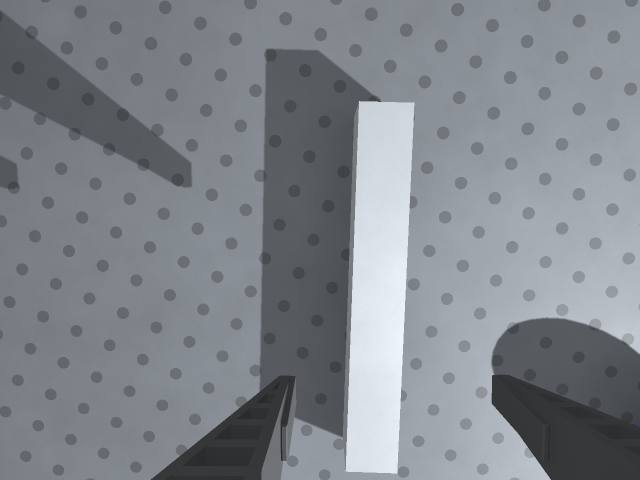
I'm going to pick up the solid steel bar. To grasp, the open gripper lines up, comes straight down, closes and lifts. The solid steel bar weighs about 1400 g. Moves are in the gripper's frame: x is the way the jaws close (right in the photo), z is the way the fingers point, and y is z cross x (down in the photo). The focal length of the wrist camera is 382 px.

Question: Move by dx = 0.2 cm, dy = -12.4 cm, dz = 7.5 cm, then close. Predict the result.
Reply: It swings in the fingers, since they grip too far from its center of mass.

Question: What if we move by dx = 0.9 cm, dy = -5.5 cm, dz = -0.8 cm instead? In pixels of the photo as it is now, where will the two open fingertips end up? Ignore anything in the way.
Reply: (317, 253) and (530, 251)

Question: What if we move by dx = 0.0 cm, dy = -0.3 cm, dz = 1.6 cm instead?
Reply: (298, 365) and (474, 364)

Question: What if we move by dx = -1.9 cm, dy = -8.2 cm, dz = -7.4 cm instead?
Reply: (159, 141) and (576, 137)
